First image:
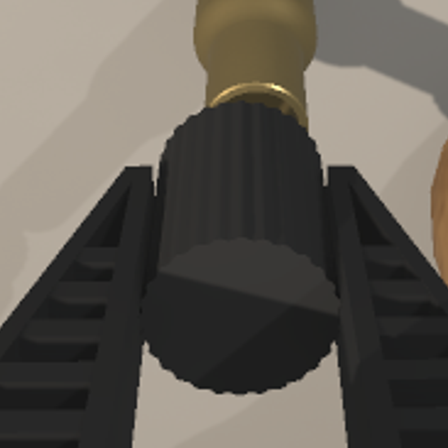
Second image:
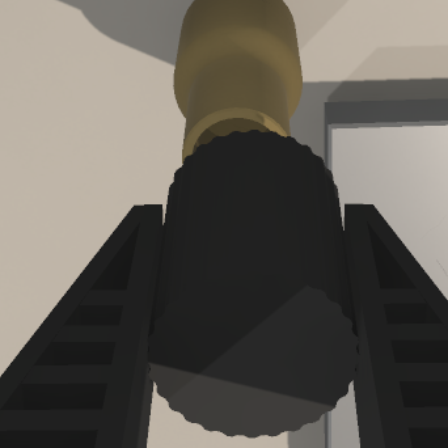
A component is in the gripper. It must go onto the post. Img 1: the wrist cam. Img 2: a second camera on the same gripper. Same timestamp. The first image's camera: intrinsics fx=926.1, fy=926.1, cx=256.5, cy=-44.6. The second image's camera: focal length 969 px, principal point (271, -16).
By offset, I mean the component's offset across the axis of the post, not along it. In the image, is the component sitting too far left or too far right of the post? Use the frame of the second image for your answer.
Right
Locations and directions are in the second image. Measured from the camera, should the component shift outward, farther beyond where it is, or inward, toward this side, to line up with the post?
Inward
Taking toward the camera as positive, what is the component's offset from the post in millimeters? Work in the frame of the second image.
-0.6 mm
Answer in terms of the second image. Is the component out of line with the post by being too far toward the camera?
No
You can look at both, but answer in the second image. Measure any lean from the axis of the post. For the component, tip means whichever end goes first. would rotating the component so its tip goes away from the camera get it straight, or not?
yes
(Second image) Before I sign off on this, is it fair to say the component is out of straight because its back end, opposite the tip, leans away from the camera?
Yes
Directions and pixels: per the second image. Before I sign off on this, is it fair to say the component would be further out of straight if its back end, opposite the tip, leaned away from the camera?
Yes
